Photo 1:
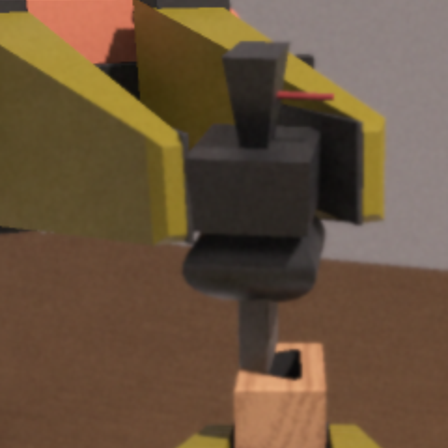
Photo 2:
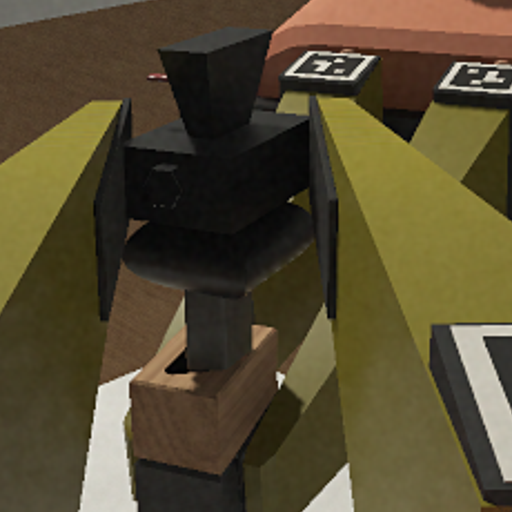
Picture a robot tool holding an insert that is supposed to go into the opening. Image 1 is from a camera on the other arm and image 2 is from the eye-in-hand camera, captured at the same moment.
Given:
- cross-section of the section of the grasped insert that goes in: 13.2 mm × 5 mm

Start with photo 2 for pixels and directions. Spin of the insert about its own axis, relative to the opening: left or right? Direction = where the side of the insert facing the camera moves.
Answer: Left
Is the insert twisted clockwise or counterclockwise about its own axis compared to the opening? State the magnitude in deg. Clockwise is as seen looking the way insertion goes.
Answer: Clockwise, 5.1 degrees
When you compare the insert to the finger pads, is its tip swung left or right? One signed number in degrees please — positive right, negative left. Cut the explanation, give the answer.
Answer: 0.4
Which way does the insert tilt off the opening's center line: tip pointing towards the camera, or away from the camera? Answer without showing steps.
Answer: Towards
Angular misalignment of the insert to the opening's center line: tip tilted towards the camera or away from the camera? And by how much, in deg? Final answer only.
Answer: Towards, 3.9 degrees
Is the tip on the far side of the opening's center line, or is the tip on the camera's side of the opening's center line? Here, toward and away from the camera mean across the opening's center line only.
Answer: Camera's side
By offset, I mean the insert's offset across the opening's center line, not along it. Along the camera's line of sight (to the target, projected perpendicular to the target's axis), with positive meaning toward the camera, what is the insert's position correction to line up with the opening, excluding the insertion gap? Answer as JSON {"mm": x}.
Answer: {"mm": -2.4}
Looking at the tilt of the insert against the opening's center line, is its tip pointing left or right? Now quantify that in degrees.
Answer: Left, 0.7 degrees
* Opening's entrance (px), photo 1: [280, 364]
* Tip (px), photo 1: [257, 358]
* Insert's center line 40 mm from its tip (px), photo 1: [257, 82]
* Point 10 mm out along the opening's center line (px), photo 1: [280, 300]
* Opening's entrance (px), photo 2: [205, 352]
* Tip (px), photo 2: [224, 356]
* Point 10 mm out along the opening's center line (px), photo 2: [202, 287]
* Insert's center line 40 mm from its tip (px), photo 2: [218, 71]
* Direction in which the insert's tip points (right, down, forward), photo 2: [0.02, 0.96, 0.28]
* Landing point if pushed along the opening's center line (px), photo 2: [225, 359]
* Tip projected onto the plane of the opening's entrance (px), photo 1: [257, 361]
